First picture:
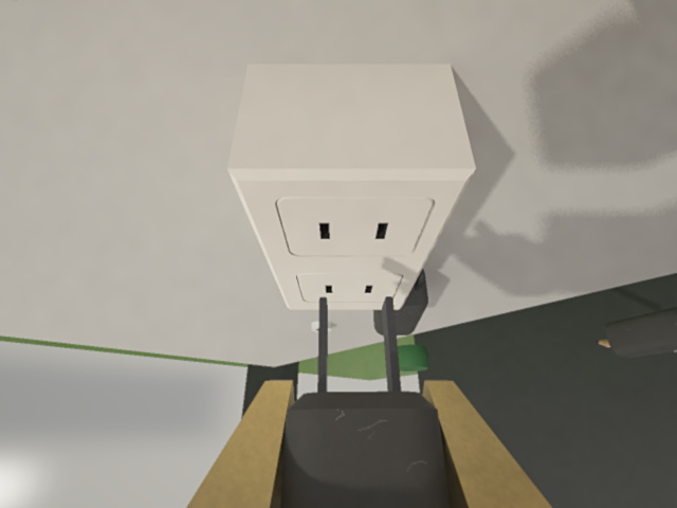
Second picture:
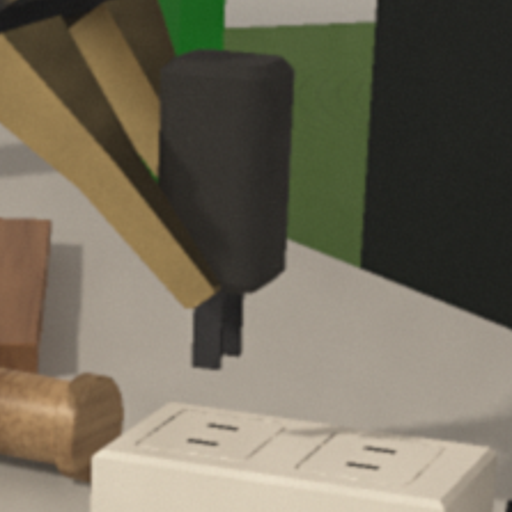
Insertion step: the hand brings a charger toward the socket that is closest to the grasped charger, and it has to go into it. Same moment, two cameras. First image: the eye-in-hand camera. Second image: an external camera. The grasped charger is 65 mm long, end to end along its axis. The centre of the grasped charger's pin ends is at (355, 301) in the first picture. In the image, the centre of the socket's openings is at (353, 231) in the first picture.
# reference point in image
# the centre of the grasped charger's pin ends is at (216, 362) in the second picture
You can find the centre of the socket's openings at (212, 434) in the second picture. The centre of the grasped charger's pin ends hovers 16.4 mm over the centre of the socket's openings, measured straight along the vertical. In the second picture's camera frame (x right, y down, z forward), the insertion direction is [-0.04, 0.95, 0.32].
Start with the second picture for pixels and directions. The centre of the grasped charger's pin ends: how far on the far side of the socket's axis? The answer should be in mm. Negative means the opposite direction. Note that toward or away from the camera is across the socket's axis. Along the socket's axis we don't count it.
+0.1
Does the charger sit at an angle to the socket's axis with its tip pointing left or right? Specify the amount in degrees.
0°
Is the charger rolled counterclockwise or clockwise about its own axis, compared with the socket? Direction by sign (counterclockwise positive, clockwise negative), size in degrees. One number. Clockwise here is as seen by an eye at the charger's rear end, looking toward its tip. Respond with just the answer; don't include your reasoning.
0
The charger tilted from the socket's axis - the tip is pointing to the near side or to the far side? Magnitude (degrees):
near side, 1°
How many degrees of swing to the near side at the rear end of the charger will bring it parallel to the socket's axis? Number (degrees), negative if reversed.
+1
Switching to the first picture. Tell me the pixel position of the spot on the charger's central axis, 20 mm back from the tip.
(359, 411)
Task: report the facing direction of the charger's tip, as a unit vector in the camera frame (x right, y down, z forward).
[-0.01, -0.89, 0.46]
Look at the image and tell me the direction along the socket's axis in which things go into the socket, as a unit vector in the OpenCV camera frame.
[0.00, -0.89, 0.46]
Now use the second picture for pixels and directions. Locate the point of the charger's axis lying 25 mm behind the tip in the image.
(221, 248)
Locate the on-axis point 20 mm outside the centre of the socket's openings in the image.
(216, 345)
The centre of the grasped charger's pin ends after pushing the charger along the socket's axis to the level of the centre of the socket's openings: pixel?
(213, 434)
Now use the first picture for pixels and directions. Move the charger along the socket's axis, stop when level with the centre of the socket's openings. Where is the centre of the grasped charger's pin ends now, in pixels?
(353, 231)
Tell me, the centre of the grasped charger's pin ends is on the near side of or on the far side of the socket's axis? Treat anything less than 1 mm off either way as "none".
none
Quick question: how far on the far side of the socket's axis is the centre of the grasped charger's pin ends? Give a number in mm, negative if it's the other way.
+0.1
